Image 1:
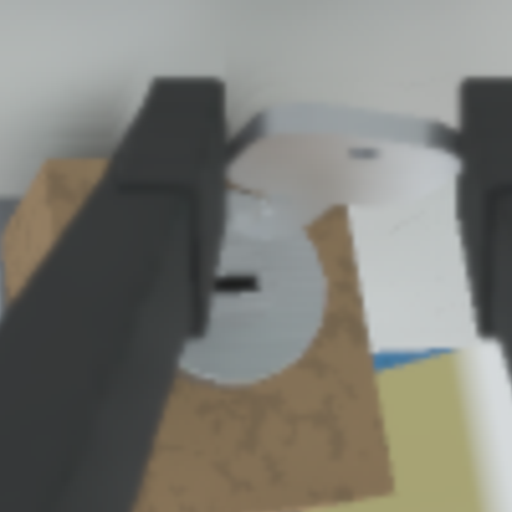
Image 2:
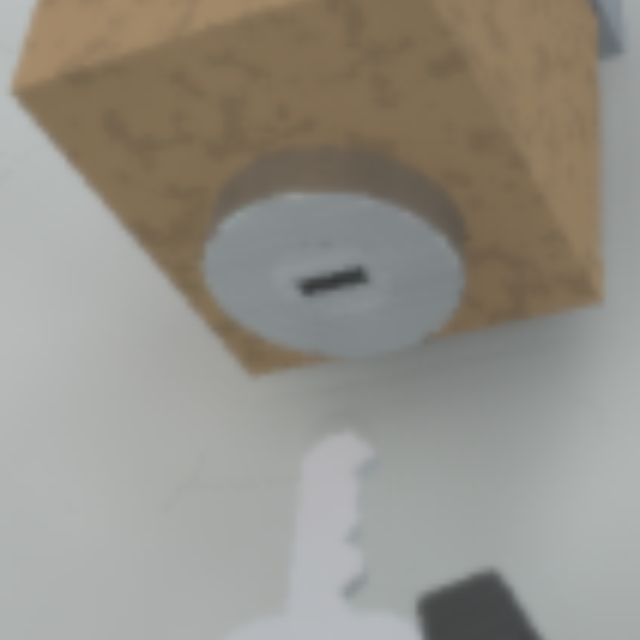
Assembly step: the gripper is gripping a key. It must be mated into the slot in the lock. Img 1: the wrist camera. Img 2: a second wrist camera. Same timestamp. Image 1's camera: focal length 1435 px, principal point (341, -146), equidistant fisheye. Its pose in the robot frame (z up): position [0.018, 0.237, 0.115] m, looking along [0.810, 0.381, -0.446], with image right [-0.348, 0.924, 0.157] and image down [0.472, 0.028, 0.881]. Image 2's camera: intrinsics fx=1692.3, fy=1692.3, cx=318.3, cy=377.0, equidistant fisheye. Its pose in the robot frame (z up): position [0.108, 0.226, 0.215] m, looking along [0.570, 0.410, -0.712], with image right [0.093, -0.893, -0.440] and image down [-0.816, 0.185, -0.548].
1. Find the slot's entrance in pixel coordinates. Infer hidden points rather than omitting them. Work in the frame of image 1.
(231, 284)

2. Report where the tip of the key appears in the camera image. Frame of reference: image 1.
(257, 230)

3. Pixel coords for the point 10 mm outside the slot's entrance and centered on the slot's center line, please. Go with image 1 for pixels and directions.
(249, 270)

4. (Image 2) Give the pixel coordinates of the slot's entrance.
(332, 281)

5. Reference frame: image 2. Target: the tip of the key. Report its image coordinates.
(344, 439)

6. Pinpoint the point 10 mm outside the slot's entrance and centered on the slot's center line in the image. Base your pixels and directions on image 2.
(325, 347)

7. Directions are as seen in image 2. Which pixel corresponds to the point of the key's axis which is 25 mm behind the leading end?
(326, 631)

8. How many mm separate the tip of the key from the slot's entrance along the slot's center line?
21.0 mm

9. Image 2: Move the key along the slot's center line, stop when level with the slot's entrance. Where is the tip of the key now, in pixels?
(358, 296)

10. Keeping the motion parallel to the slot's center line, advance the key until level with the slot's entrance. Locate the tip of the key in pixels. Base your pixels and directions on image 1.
(218, 261)

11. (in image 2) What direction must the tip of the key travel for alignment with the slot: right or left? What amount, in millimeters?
Left, 3.3 mm

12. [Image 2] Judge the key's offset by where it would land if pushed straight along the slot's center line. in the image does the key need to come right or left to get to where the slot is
left

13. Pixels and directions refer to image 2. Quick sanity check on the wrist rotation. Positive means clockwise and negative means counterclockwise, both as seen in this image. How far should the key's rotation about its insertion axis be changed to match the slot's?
-12°

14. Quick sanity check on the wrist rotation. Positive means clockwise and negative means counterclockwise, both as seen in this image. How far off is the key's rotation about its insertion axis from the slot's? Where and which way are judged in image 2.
12°

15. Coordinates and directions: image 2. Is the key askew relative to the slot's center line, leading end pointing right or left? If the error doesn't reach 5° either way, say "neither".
neither
